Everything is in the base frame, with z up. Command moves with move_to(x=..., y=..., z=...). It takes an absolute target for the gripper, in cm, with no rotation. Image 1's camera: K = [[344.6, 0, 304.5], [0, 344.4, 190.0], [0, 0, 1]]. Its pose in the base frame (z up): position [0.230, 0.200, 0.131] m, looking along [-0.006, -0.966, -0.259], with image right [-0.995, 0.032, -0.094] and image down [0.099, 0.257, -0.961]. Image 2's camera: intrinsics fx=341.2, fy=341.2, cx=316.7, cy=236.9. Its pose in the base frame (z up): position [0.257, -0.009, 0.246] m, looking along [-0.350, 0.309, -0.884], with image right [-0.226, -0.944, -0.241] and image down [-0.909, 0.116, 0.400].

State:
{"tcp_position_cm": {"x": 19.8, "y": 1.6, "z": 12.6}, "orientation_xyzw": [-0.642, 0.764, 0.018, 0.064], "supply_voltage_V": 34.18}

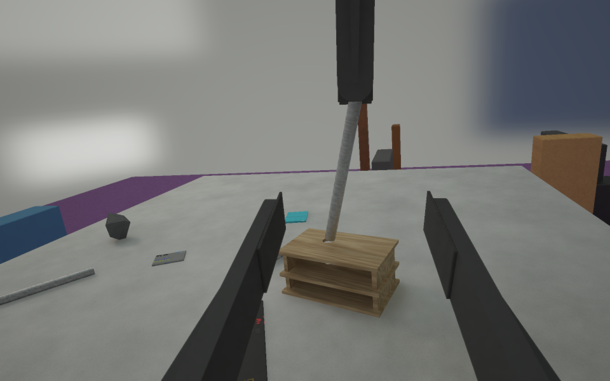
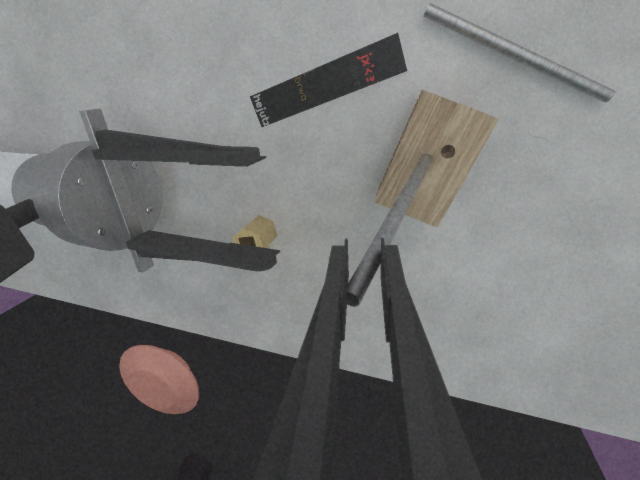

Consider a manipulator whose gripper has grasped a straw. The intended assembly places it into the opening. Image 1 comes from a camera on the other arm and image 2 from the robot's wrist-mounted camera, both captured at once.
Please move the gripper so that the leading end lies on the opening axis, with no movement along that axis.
move_to(x=19.8, y=0.4, z=12.6)

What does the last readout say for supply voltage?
34.18 V

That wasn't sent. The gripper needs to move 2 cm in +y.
move_to(x=19.8, y=3.6, z=12.6)
